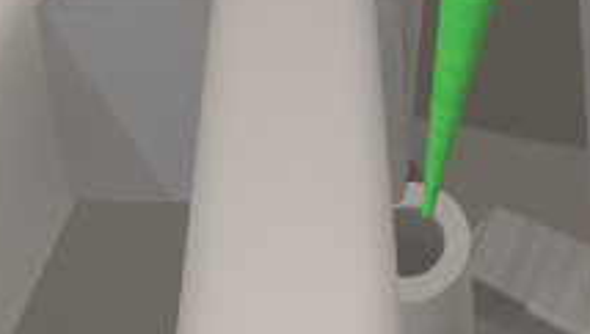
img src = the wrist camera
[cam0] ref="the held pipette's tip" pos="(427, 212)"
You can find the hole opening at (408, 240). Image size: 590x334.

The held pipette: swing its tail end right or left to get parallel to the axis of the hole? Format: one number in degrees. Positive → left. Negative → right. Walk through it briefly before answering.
Tip at (427, 212)
30 mm back along its center line: (454, 66)
If it were straight, that would be at (413, 65)
The difference has a component of 41.1 px right
At about 12.08 px/mm, that's 41.1 / 12.08 = 3.4 mm
Its tail end leans asin(3.4 / 30) = 7° that way, so its tip points left
Answer: 7
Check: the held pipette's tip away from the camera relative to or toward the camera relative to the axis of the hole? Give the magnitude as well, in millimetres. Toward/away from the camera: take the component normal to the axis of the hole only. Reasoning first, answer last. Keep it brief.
Tip at (427, 212), hole at (408, 240)
Gap along the axis ≈ 4.5 mm
Pushed straight in, it lands at (428, 231)
Its miss has a component of 6.8 px away from the camera
Scale that way ≈ 9.62 px/mm
Offset = 6.8 / 9.62 = 0.7 mm
Answer: 0.7 mm away
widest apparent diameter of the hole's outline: 75 px
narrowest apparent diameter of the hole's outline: 71 px
